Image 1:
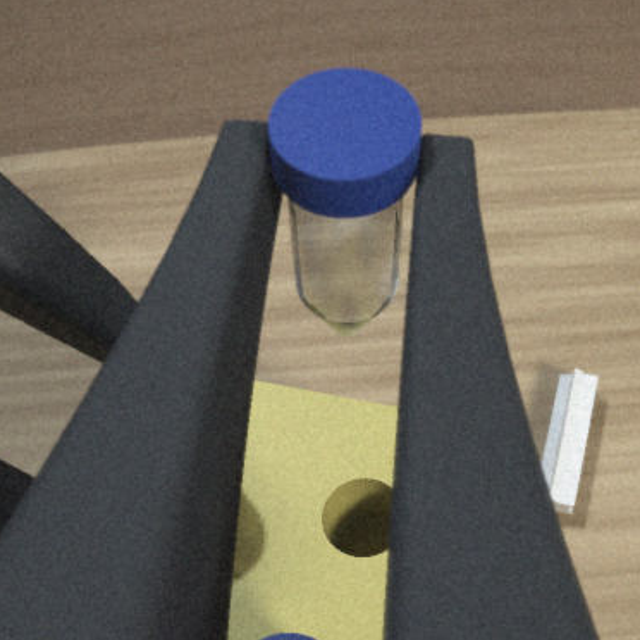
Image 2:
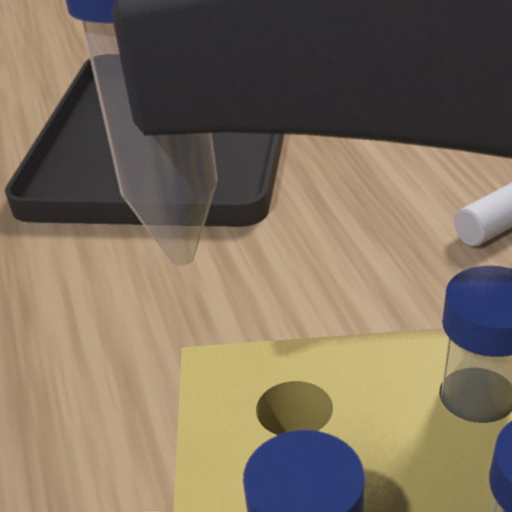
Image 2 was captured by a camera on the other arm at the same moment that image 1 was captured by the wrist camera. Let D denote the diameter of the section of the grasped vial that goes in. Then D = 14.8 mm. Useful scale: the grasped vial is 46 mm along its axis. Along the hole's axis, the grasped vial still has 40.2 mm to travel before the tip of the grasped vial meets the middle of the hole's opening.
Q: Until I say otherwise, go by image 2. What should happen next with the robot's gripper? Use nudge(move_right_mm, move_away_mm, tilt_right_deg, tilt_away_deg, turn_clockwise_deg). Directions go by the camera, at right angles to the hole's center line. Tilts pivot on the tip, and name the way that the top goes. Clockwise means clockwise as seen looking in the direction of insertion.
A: nudge(16.9, 1.4, 1, -6, 0)
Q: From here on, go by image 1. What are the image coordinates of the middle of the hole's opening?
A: [363, 517]
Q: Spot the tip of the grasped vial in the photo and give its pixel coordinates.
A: [348, 326]
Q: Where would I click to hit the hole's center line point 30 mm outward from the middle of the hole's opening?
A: [343, 453]
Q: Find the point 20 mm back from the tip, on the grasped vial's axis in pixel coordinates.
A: [346, 251]
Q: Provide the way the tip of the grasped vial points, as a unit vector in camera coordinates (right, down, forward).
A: [-0.11, 0.54, 0.83]
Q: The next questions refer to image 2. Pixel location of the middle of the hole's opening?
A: [294, 408]
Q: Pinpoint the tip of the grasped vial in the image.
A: [182, 259]
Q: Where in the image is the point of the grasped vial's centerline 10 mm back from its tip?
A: [172, 203]
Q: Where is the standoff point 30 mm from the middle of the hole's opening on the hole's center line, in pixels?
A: [287, 291]
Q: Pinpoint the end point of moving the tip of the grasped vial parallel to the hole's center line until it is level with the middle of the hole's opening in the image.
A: [211, 423]
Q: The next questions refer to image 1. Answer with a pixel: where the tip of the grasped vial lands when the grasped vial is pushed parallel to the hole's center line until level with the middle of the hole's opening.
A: [371, 434]
